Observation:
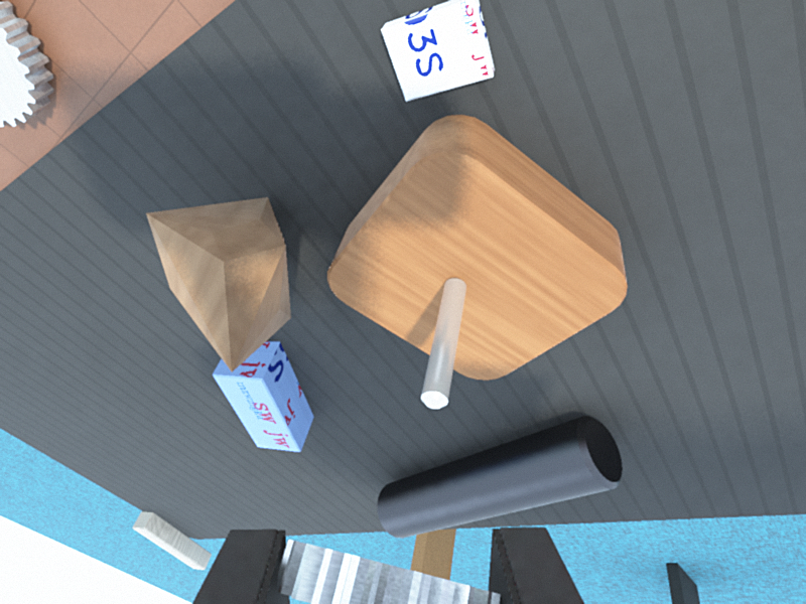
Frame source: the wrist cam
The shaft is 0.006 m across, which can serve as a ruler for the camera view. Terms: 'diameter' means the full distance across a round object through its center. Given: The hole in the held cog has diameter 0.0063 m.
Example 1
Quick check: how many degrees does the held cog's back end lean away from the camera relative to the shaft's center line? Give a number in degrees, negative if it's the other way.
+16
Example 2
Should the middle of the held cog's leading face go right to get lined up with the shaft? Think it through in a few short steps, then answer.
Leading end at (393, 567), shaft at (433, 403)
Gap along the axis ≈ 33.6 mm
Pushed straight on, it lands at (424, 411)
Its miss has a component of 7.3 px left
Scale that way ≈ 4.48 px/mm
Offset = 7.3 / 4.48 = 1.6 mm
Final answer: yes
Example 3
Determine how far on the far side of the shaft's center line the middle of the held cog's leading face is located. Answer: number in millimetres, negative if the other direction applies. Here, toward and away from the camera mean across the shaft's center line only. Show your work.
Leading end at (393, 567), shaft at (433, 403)
Gap along the axis ≈ 33.6 mm
Pushed straight on, it lands at (424, 411)
Its miss has a component of 9.4 px farther from the camera
Scale that way ≈ 2.49 px/mm
Offset = 9.4 / 2.49 = 3.8 mm
Final answer: +3.8
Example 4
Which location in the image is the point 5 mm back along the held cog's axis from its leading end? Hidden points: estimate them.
(387, 598)
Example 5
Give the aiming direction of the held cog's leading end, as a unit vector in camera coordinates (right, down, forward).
[0.23, -0.86, 0.46]
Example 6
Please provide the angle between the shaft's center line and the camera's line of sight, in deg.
56 degrees
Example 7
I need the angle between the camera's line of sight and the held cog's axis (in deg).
89 degrees
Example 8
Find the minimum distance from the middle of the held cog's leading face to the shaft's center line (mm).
4.1 mm
